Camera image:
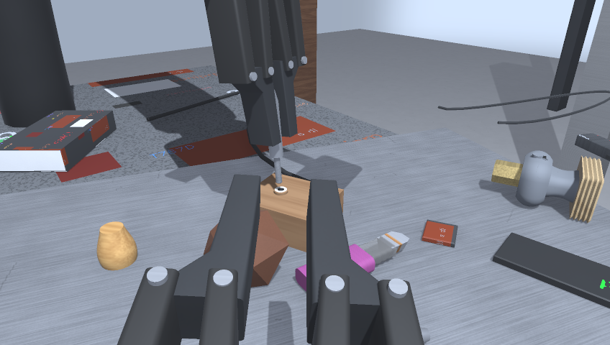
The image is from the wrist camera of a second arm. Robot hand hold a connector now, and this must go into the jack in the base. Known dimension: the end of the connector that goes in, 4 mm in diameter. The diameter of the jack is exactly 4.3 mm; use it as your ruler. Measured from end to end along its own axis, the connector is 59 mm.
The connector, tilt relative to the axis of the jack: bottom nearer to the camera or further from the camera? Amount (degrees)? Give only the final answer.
8° nearer
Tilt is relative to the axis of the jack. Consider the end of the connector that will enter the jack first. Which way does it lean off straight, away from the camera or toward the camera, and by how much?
Toward the camera, 8°
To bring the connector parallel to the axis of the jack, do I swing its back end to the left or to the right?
Right
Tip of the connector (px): (279, 183)
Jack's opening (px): (280, 189)
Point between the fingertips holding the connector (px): (274, 138)
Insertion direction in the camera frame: [0.00, 0.90, 0.44]
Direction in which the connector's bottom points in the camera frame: [0.07, 0.95, 0.32]
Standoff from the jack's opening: 5.4 mm
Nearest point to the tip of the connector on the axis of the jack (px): (280, 181)
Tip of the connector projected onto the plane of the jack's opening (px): (279, 190)
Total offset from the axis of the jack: 1.7 mm
